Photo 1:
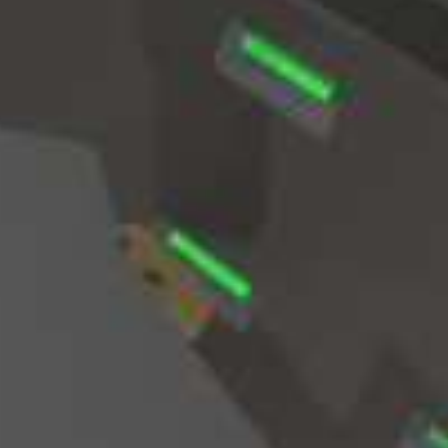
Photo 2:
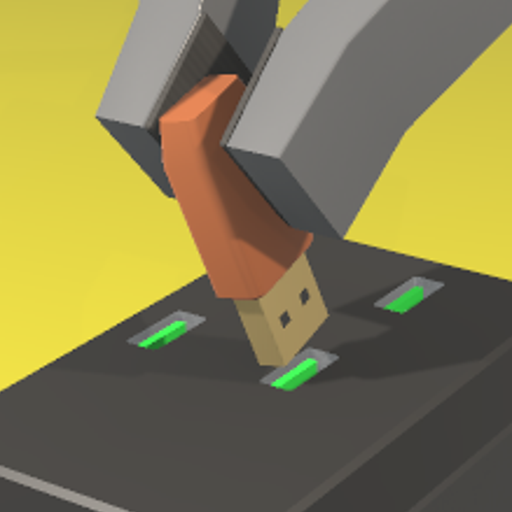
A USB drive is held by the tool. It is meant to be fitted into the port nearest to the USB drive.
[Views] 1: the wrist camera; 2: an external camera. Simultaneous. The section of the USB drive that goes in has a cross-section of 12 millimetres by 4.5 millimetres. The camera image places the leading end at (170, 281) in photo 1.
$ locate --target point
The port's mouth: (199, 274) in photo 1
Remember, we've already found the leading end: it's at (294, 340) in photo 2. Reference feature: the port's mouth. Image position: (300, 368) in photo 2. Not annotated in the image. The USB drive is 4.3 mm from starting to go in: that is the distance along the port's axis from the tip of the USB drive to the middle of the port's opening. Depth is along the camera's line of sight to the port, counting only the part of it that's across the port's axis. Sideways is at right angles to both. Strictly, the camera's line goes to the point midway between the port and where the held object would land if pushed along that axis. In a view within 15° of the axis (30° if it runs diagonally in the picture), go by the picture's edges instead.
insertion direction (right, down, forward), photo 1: [0.71, -0.22, 0.67]
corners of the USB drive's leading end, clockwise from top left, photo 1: (144, 223), (219, 302), (197, 341), (124, 261)
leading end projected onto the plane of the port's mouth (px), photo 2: (294, 369)
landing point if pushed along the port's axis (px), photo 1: (197, 266)
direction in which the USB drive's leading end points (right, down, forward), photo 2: [0.33, 0.84, 0.44]
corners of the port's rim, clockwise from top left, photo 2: (257, 381), (308, 347), (340, 356), (290, 391)
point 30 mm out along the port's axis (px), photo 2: (301, 164)
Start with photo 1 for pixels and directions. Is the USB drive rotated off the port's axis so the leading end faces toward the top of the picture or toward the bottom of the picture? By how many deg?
down, 20°
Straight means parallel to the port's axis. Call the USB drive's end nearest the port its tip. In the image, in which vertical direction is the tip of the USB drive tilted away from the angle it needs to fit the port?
Down
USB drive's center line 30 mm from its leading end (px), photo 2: (221, 155)
